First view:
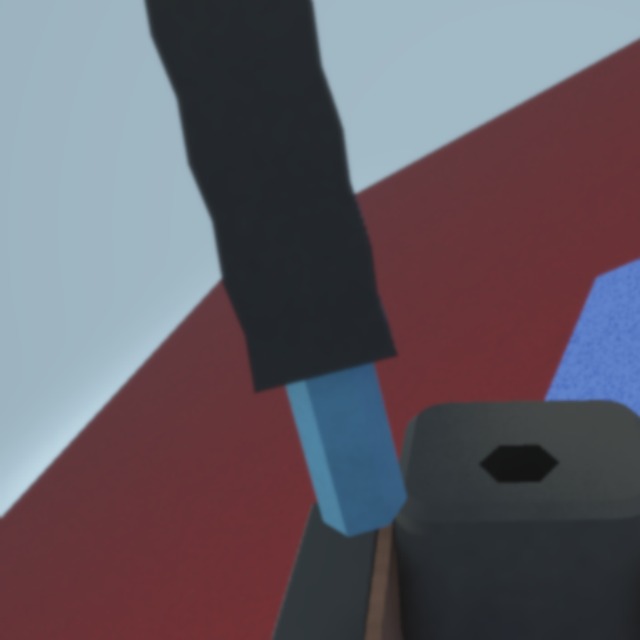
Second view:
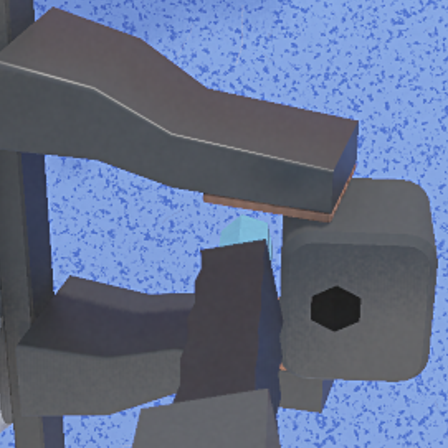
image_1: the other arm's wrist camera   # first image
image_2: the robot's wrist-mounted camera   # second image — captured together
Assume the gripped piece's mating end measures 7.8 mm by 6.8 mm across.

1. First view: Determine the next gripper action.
Tilt the gripped piece's tail end 9° to the right, pivoting on its tip. Turn it 12° clockwise, as seen from its tail end. Move the gripped piece 15 mm to the right and 12 mm away from the viewer. Then guide it straight in.
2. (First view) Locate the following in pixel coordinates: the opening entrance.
(519, 463)
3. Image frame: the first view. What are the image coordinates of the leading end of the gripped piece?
(366, 512)
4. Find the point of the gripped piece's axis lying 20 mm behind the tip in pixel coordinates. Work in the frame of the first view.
(314, 317)
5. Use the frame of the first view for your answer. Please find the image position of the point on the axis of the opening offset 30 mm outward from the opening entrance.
(514, 191)
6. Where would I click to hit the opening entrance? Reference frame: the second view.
(335, 309)
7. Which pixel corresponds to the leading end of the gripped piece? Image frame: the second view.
(247, 238)
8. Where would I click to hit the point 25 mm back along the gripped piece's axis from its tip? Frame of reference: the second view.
(239, 314)
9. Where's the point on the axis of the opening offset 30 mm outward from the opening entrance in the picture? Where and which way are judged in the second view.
(338, 441)
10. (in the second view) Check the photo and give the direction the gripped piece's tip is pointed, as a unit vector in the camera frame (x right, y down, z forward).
[0.03, -0.32, 0.95]
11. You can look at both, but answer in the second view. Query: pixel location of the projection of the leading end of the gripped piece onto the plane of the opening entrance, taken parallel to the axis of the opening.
(248, 226)
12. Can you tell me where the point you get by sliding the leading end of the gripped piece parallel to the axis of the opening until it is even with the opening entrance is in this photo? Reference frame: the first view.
(368, 542)
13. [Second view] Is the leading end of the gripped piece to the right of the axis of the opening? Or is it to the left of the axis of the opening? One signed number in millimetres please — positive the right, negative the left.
-13
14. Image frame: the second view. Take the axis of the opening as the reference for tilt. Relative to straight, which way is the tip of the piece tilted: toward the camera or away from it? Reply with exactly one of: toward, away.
away
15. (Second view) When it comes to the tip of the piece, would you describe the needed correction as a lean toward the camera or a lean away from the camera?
Toward
